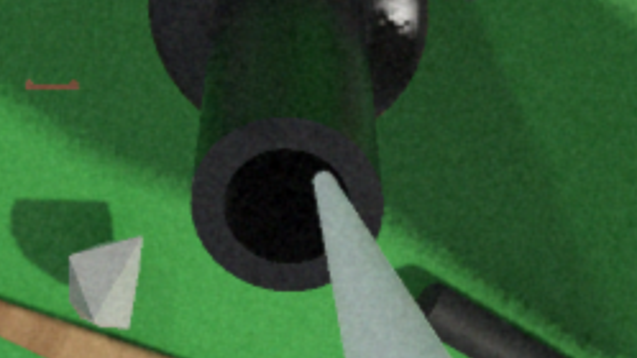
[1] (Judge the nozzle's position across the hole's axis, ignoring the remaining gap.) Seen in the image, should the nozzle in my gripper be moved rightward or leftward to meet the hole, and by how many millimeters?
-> Leftward, 3.5 mm
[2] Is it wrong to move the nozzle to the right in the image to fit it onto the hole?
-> Yes
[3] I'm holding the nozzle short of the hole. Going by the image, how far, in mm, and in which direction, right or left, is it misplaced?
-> 3.5 mm, right
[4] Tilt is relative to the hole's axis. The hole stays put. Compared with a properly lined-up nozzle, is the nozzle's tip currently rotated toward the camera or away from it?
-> The tip is rotated 3° away from the camera.
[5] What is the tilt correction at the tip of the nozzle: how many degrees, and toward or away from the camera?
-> 3° toward the camera
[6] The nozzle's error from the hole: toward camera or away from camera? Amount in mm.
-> Toward camera, 5.3 mm.
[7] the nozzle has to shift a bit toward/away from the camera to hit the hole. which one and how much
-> away, 5.3 mm
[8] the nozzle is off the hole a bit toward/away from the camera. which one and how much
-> toward, 5.3 mm
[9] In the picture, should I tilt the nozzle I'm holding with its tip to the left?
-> No
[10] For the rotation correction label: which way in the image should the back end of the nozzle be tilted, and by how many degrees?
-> Left, 8°
